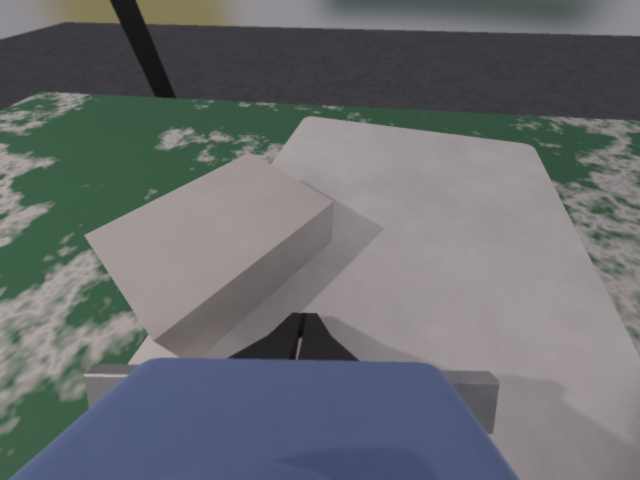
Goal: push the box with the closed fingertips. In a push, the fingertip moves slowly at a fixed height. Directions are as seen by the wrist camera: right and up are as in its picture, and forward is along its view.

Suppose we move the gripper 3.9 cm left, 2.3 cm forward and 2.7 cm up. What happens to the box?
It slides along with almost no turn.

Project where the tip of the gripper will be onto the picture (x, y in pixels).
[247, 264]
